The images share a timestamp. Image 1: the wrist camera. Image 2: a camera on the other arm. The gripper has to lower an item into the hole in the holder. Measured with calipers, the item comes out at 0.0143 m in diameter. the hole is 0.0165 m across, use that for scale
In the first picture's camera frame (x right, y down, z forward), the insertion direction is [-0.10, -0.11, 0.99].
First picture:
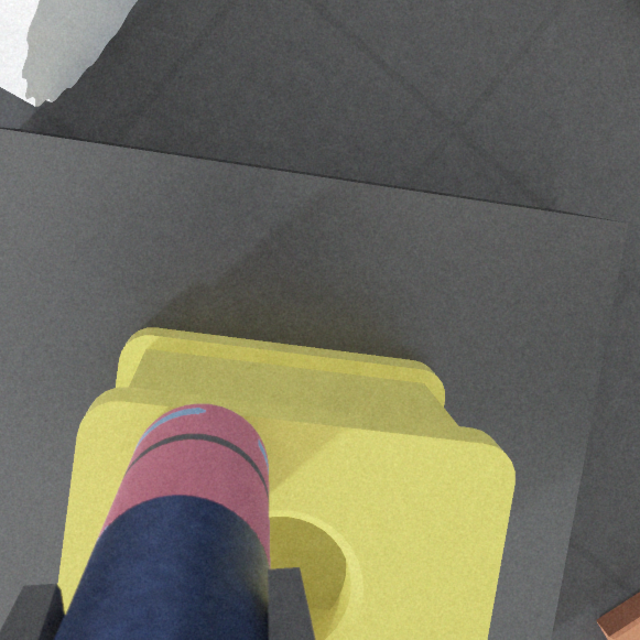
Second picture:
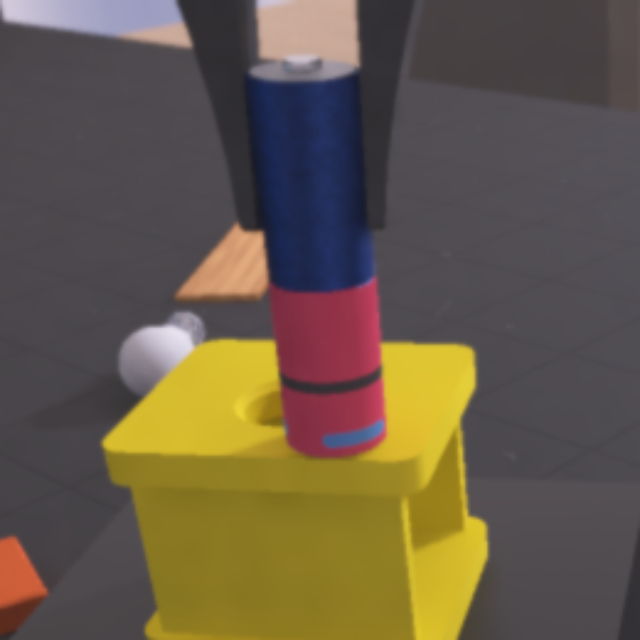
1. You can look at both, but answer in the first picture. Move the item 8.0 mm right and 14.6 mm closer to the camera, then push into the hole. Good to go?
No. That move goes the wrong way. Shift the item 8.0 mm right and 14.6 mm farther from the camera. Then guide it straight in.
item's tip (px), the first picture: (200,468)
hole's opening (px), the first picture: (277,593)
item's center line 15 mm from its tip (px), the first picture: (188,531)
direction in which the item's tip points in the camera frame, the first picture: [-0.07, -0.11, 0.99]
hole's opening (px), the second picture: (297,400)
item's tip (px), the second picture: (337,437)
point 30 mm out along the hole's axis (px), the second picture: (269,203)
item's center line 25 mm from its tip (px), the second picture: (321,266)
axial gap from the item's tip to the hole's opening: 0.4 mm
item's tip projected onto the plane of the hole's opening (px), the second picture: (337,440)
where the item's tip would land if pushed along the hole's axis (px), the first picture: (201,466)
